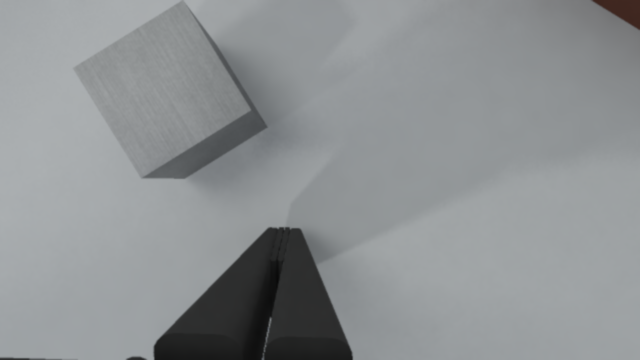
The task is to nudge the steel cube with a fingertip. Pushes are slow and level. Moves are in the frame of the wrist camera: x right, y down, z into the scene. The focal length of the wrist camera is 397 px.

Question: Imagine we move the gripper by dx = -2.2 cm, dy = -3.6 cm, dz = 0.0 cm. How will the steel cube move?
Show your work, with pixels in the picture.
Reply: The push goes from [284, 252] to [212, 135].
In the picture, it goes mostly up.
The center of mass is at [183, 101]. Projected to the push's height, it's at [196, 109].
The push's line passes through the center of mass.
Pushing up, through the center of mass, slides it with almost no turn.
Answer: It slides along with almost no turn.
